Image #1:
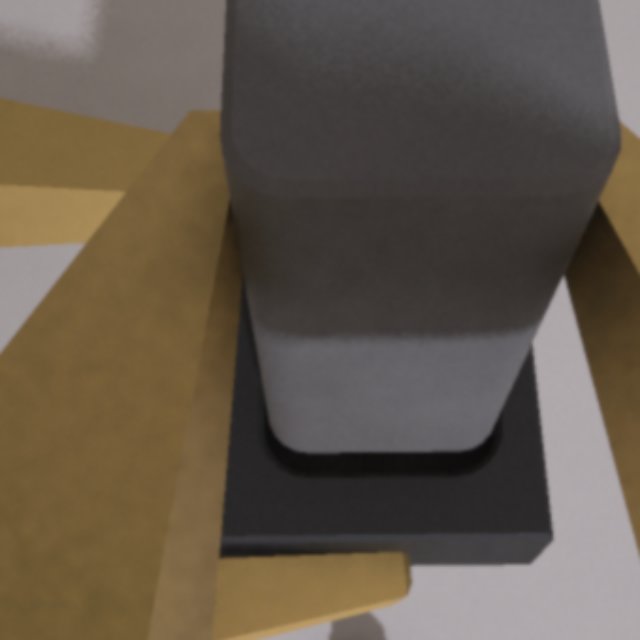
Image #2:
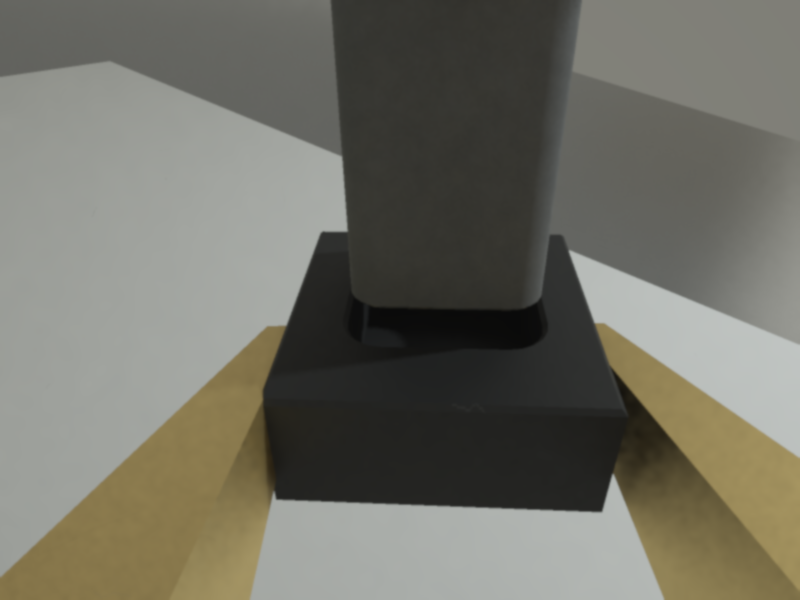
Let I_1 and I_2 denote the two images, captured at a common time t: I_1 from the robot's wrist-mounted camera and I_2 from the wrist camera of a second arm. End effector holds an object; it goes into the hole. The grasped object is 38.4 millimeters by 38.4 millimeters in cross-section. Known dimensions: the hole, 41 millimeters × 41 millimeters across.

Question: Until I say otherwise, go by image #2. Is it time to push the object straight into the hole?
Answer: Yes. It's lined up and straight, so slide it straight in.
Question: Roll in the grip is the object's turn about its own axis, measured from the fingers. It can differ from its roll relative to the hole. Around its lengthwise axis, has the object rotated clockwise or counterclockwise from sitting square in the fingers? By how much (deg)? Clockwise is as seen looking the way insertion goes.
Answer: 0°
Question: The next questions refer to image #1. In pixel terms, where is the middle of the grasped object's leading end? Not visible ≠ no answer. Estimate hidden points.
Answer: [379, 341]
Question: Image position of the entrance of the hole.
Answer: [377, 354]
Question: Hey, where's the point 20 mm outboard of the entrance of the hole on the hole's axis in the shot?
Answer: [382, 316]
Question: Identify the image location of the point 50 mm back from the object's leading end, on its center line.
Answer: [392, 222]
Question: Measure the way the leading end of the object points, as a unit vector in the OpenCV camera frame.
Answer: [0.00, 0.52, 0.85]
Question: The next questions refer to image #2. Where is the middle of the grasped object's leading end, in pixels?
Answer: [445, 262]
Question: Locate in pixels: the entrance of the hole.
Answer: [444, 289]
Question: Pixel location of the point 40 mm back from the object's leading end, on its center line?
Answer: [451, 74]
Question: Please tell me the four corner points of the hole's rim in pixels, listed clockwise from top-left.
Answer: [364, 244], [525, 246], [548, 347], [342, 342]
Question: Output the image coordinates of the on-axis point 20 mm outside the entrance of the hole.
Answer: [446, 208]
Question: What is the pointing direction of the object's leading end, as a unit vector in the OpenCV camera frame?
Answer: [0.01, 0.83, 0.56]
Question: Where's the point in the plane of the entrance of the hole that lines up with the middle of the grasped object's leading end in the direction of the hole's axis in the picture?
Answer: [444, 289]
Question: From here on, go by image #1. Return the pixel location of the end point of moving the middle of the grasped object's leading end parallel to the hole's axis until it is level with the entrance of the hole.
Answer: [377, 354]
